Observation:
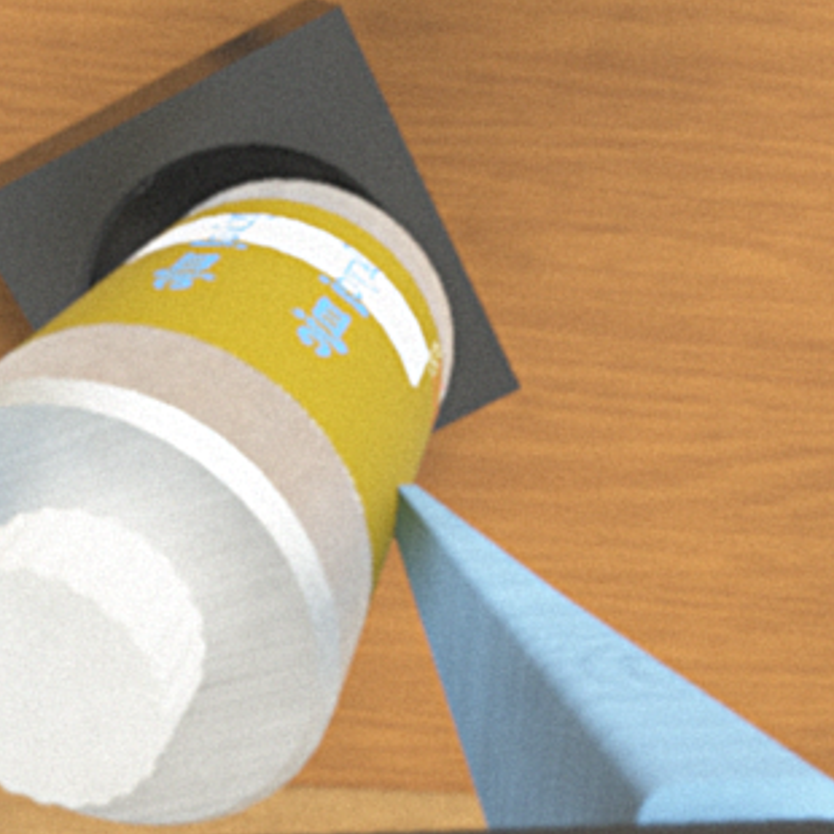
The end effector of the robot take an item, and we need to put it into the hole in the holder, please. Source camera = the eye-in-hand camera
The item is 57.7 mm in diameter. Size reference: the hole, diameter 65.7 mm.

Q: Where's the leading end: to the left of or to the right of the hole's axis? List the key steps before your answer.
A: Leading end at (294, 331), hole at (246, 311)
Gap along the axis ≈ 25.8 mm
Pushed straight in, it lands at (278, 291)
Its miss has a component of 37.1 px to the right
Scale that way ≈ 4.88 px/mm
Offset = 37.1 / 4.88 = 7.6 mm
Final answer: Right
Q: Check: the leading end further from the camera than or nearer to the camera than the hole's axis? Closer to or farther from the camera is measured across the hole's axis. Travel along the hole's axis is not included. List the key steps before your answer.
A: Leading end at (294, 331), hole at (246, 311)
Gap along the axis ≈ 25.8 mm
Pushed straight in, it lands at (278, 291)
Its miss has a component of 8.1 px nearer to the camera
Scale that way ≈ 4.64 px/mm
Offset = 8.1 / 4.64 = 1.7 mm
Final answer: Nearer
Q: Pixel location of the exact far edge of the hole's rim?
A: (294, 448)
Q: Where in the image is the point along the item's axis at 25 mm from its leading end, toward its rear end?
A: (257, 383)
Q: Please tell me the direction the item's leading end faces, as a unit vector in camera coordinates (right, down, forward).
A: [0.33, -0.32, 0.89]
